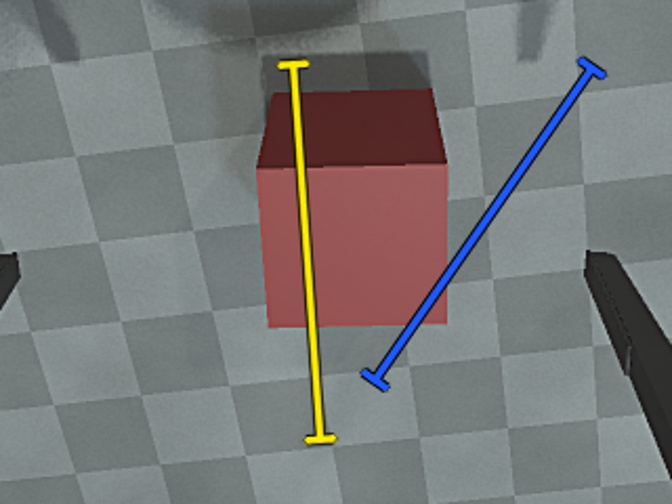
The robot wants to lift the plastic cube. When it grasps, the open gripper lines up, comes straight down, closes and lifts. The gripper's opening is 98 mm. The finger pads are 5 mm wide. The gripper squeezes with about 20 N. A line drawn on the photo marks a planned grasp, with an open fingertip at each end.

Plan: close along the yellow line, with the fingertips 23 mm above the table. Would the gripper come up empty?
No
